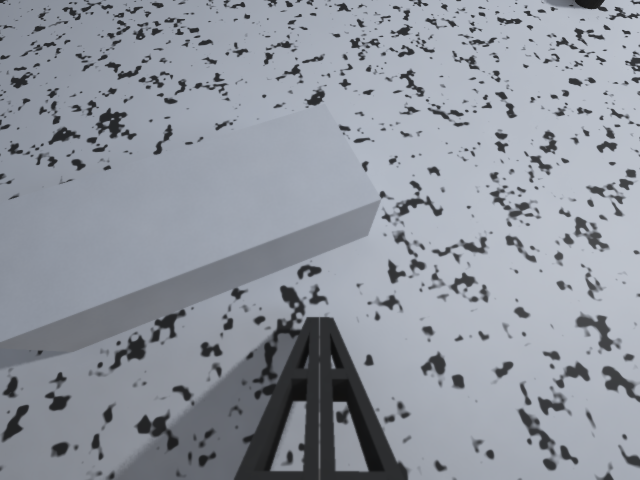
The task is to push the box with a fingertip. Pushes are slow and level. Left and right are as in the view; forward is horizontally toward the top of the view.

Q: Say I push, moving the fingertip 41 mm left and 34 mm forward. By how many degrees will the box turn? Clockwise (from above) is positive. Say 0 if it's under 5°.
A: 0
